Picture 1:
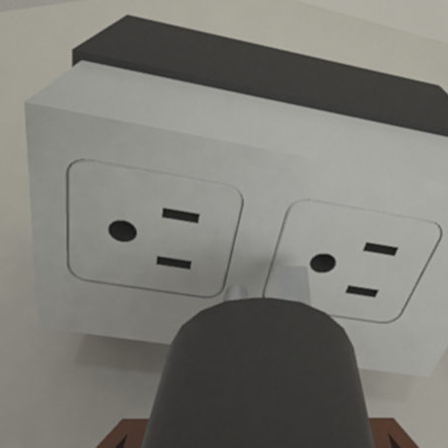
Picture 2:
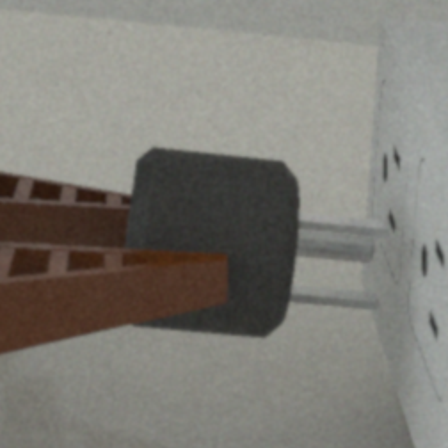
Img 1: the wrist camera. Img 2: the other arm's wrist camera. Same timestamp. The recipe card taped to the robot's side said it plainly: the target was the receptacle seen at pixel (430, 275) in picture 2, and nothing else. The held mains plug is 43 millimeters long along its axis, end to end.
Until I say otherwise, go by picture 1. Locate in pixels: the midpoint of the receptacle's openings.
(348,267)

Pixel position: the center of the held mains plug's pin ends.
(264,292)

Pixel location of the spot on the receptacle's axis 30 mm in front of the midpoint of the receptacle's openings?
(379,405)

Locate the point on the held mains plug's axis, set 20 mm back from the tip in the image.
(261,378)

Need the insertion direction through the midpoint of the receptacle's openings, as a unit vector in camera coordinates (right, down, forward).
[-0.03, -0.48, 0.88]

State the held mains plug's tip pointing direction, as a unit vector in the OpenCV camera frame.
[-0.02, -0.39, 0.92]

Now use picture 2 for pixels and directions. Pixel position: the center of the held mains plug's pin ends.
(377,258)

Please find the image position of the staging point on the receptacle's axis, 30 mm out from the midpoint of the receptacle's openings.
(248,276)

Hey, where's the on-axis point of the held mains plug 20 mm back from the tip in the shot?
(264,247)

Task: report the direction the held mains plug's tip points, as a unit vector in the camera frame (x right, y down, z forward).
[0.98, 0.11, 0.16]

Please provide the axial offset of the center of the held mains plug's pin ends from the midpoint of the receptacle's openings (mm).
5.9

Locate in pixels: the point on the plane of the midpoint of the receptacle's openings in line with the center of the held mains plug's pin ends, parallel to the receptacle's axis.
(410,258)

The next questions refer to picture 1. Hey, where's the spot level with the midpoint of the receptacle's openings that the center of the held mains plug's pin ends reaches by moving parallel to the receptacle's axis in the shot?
(265,271)

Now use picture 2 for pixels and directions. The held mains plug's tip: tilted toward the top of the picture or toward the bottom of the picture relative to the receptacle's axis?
down

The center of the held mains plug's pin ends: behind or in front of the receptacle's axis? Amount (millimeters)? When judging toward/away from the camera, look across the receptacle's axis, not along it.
18.0 mm behind

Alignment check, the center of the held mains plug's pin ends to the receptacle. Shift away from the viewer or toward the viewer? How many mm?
18.0 mm toward

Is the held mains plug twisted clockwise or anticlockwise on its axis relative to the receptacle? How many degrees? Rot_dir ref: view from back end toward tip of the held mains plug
11° anticlockwise
